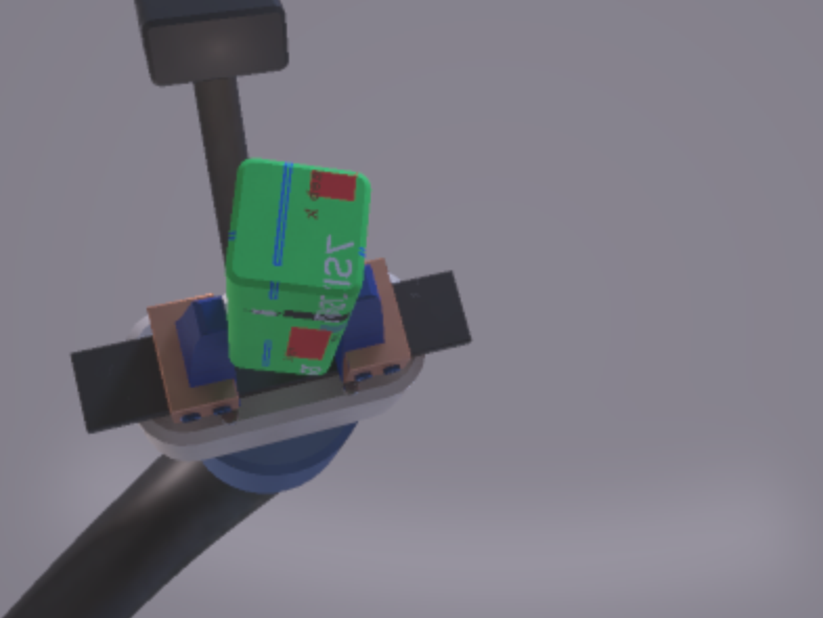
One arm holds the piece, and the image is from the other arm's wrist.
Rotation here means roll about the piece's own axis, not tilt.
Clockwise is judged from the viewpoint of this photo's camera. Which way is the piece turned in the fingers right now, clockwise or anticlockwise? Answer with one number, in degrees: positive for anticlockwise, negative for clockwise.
-19.6
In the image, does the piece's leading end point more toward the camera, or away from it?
Toward
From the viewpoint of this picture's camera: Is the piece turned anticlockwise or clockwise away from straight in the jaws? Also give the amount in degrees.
19.6° clockwise
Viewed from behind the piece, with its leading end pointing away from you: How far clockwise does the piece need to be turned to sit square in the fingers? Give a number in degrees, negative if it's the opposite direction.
19.6
